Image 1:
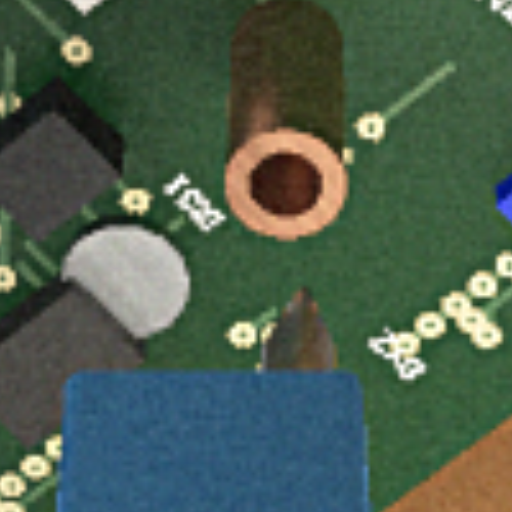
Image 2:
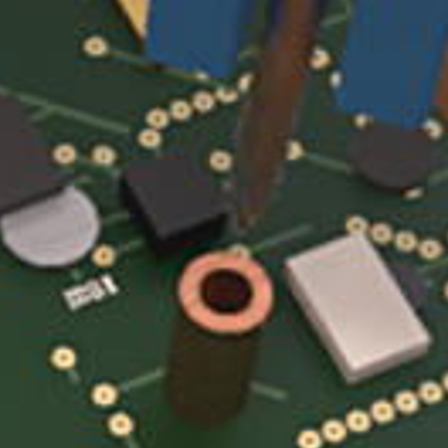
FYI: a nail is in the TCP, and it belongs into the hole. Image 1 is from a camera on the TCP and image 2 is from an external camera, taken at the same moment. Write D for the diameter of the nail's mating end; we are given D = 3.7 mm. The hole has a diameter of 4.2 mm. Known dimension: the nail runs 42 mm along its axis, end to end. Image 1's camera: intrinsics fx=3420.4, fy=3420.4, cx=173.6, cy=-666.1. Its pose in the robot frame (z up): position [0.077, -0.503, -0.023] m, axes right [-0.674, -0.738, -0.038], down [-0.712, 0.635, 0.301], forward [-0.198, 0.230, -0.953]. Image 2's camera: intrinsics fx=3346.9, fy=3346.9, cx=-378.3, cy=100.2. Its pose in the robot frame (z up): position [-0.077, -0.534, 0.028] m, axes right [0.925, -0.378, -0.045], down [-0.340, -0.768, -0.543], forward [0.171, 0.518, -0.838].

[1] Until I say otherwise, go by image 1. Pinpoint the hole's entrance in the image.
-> (285,184)
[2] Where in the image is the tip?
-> (304,291)
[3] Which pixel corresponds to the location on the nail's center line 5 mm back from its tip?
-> (299,345)
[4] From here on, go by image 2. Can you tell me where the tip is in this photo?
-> (239,231)
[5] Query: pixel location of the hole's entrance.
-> (226,291)
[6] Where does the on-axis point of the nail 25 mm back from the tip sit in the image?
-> (292,22)
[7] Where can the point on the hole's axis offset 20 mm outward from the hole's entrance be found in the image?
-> (256,149)
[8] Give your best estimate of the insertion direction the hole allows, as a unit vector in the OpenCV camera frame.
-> [0.04, 0.54, 0.84]
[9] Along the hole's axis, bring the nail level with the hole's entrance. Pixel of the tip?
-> (224,304)
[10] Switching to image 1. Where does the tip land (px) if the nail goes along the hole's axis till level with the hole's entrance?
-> (304,183)
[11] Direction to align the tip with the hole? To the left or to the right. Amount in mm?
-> left, 1.1 mm
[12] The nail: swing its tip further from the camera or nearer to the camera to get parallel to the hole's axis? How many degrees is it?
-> nearer, 1.0°
